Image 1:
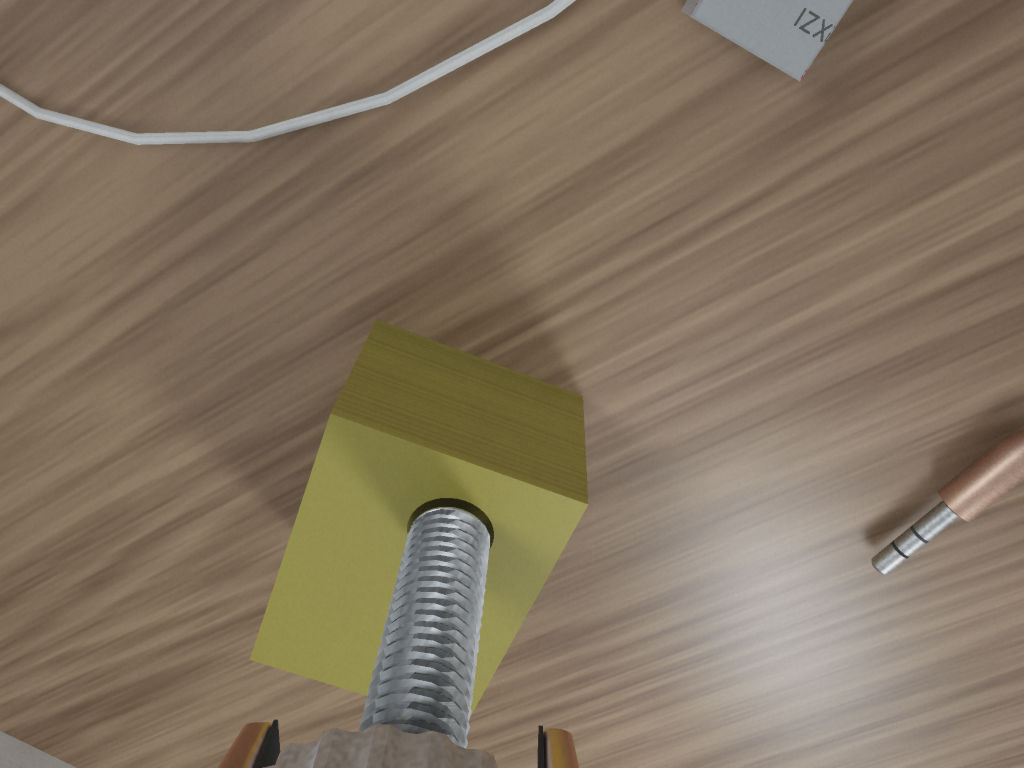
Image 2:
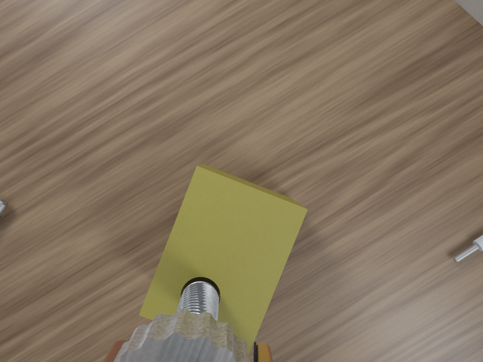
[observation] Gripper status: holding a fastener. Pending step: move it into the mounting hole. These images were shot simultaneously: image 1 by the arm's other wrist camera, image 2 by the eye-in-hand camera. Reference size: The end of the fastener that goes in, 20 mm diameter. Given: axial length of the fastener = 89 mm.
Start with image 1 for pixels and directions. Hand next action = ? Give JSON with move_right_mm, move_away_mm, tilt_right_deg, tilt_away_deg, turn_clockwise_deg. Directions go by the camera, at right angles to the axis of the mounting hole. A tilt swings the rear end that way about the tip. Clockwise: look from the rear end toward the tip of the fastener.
{"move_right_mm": 0.0, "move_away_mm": 0.4, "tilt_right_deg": 0, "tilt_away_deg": 0, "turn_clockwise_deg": 0}
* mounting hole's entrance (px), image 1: (450, 533)
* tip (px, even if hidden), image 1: (449, 537)
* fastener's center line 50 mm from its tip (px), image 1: (417, 712)
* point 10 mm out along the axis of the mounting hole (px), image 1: (445, 560)
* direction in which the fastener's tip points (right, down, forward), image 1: [0.05, -0.48, 0.87]
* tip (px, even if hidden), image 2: (200, 298)
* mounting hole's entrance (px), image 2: (200, 296)
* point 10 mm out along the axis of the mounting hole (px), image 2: (199, 303)
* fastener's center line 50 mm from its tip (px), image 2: (191, 346)
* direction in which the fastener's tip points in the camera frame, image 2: [-0.04, -0.07, 1.00]
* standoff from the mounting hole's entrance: 2.1 mm
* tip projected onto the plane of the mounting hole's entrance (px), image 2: (200, 297)
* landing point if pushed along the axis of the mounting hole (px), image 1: (450, 531)
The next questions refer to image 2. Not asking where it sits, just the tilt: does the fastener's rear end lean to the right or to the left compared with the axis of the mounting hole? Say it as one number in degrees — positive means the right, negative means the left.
-0.1
